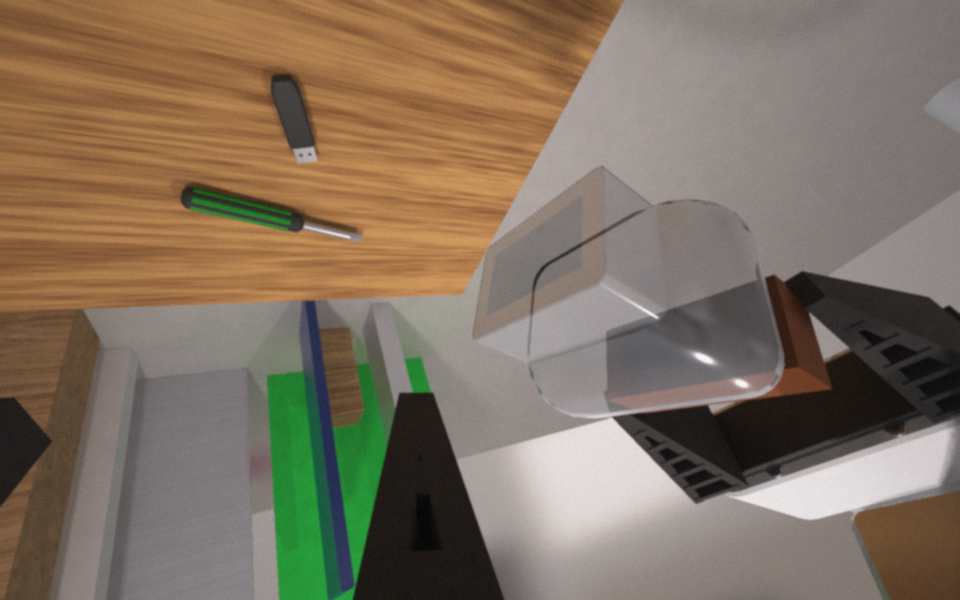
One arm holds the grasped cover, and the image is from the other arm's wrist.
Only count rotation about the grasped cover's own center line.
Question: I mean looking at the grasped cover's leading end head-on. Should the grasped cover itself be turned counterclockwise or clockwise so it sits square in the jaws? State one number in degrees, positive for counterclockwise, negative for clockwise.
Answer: 19
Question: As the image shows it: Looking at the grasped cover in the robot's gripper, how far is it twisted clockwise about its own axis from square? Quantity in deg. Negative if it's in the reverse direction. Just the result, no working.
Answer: 19
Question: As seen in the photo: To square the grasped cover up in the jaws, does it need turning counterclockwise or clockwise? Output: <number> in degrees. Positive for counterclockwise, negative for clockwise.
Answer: 19
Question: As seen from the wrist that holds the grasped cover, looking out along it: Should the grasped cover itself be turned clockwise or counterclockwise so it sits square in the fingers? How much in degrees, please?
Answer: 19 deg clockwise
